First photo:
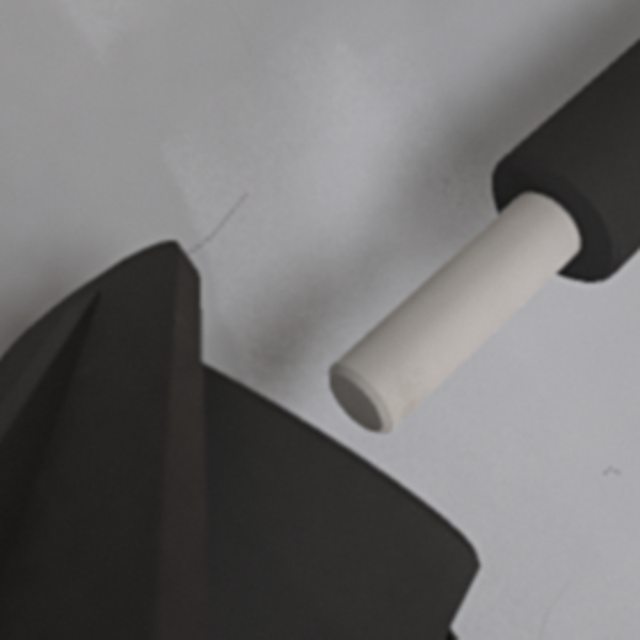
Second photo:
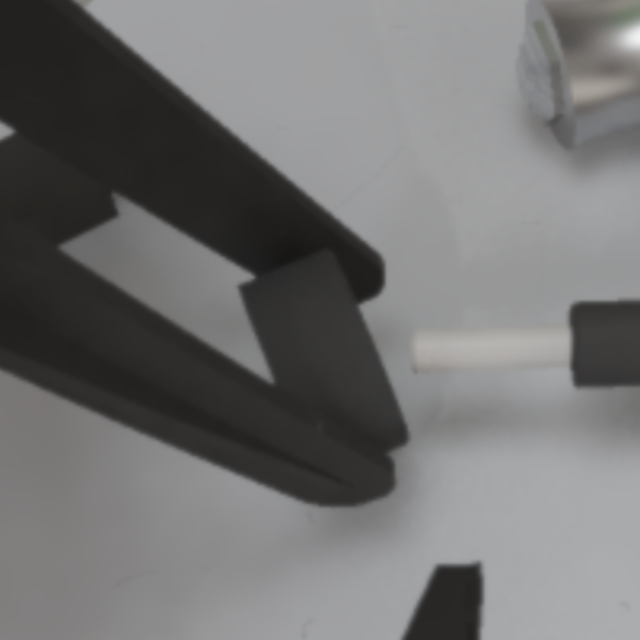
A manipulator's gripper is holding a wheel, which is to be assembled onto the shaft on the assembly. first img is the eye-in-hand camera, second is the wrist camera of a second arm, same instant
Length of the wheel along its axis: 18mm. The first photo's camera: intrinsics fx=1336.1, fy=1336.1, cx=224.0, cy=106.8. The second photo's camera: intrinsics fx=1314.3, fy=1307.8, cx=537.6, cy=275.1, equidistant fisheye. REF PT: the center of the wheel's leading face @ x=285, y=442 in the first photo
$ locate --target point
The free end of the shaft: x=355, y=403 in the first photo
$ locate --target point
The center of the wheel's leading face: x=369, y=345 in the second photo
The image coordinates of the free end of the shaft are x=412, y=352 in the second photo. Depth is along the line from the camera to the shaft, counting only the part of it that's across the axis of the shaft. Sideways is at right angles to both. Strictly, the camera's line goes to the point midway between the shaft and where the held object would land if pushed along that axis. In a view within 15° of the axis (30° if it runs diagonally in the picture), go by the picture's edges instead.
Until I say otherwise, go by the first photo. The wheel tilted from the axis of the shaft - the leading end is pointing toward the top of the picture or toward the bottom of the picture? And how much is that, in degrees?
up, 17 degrees

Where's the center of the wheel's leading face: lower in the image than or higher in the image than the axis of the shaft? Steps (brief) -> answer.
Leading end at x=285, y=442, shaft at x=355, y=403
Gap along the axis ≈ 7.6 mm
Pushed straight on, it lands at x=345, y=387
Its miss has a component of 18.0 px toward the top of the picture
Scale that way ≈ 11.53 px/mm
Offset = 18.0 / 11.53 = 1.6 mm
Final answer: higher

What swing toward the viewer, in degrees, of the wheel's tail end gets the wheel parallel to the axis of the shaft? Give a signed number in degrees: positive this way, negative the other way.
13

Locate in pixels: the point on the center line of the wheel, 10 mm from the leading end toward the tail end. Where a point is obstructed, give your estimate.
x=226, y=547

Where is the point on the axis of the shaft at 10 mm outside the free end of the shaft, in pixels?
x=276, y=476

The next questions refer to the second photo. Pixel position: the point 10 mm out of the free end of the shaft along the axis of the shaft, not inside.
x=356, y=354

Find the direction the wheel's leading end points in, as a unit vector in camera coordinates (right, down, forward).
[0.91, -0.38, 0.18]

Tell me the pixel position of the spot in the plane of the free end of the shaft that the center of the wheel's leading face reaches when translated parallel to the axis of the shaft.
x=412, y=343

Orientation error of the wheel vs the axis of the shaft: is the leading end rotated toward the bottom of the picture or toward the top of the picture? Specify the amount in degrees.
up, 20 degrees
